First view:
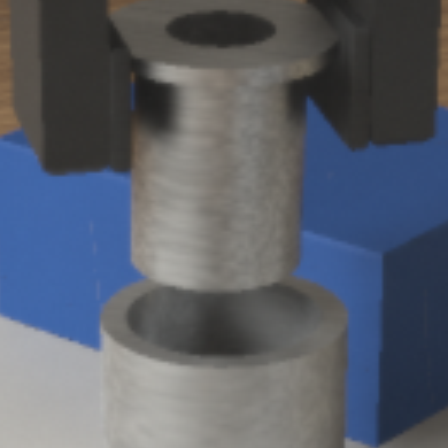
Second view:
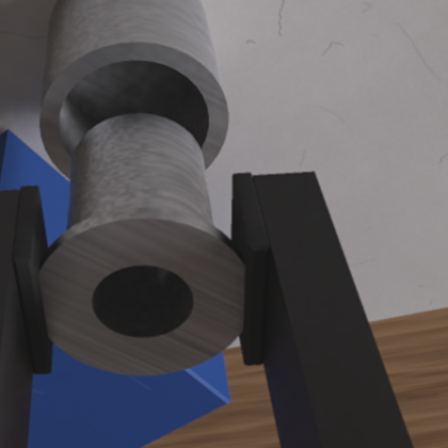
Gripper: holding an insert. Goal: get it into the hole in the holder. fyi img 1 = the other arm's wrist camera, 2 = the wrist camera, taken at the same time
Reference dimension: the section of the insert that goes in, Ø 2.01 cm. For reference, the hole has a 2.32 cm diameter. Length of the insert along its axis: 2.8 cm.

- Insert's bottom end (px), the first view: x=215, y=256
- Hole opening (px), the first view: x=223, y=315
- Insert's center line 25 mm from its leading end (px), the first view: x=220, y=53
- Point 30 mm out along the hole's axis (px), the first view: x=225, y=71
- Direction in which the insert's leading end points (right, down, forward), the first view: [0.01, 0.87, 0.49]
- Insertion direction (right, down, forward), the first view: [0.03, 0.88, 0.48]
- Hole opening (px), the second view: x=133, y=125
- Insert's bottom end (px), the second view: x=137, y=169
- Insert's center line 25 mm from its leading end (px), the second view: x=141, y=285
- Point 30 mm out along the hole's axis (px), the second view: x=142, y=260
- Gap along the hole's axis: 6 mm
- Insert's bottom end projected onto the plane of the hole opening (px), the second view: x=135, y=146
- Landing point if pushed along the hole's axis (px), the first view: x=215, y=302
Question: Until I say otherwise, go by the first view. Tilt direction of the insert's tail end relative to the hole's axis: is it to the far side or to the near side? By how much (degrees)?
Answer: Near side, 1 degree
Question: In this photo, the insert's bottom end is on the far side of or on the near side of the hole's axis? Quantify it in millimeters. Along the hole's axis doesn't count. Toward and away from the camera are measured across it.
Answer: Far side, 4 mm
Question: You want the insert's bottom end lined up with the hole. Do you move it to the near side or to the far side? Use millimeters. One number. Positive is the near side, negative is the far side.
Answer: 4
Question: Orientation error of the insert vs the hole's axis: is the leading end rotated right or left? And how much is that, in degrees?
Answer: Left, 1 degree
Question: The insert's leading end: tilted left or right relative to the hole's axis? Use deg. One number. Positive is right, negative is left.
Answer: -1
